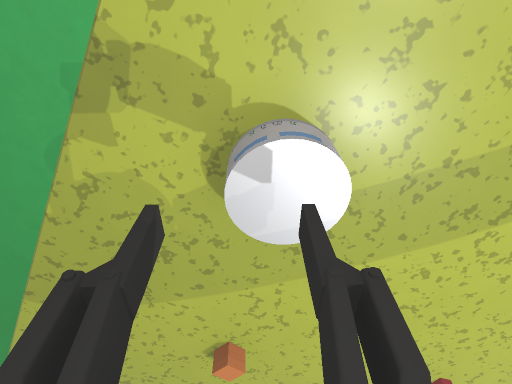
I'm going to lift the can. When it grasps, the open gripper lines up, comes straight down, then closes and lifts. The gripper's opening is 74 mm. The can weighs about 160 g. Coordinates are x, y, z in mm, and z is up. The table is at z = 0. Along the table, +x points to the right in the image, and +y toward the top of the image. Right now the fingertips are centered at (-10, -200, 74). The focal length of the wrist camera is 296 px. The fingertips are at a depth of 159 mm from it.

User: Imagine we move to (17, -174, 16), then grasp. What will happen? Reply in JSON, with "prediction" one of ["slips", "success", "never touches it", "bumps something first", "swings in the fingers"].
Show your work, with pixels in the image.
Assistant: Open fingertips: (218, 133) and (332, 133)
Their height above the table: 16 mm
Way in: a finger hits the can at (336, 160).
Answer: {"prediction": "bumps something first"}
